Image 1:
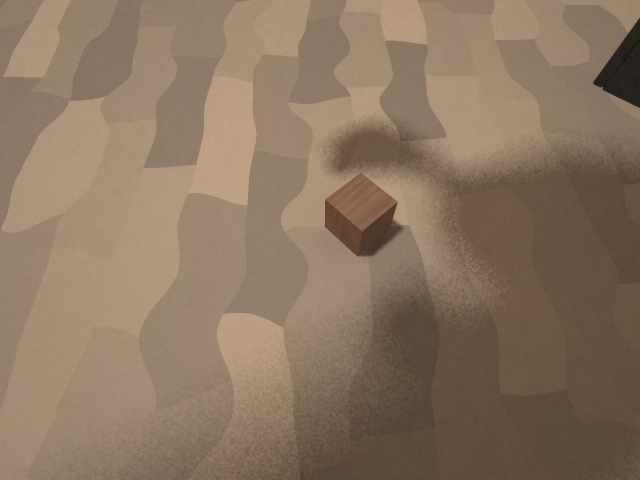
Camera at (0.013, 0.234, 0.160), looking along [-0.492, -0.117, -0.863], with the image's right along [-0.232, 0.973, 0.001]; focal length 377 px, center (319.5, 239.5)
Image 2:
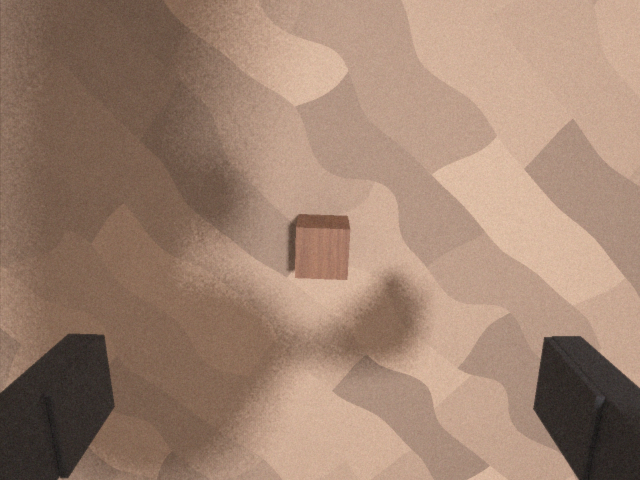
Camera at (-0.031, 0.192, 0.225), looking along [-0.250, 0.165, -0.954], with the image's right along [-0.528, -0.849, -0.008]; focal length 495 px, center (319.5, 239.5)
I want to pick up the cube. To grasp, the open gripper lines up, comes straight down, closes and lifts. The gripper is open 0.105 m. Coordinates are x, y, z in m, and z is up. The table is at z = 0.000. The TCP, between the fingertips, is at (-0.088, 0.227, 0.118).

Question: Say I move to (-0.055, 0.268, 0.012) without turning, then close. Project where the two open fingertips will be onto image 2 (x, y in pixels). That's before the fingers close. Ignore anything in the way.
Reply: (90, 227) and (324, 228)

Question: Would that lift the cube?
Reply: No

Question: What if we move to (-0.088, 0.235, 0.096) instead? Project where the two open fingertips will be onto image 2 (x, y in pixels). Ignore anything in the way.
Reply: (121, 340) and (482, 342)

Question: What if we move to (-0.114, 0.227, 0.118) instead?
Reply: (173, 444) and (579, 447)

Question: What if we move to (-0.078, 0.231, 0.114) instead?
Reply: (80, 335) and (500, 337)
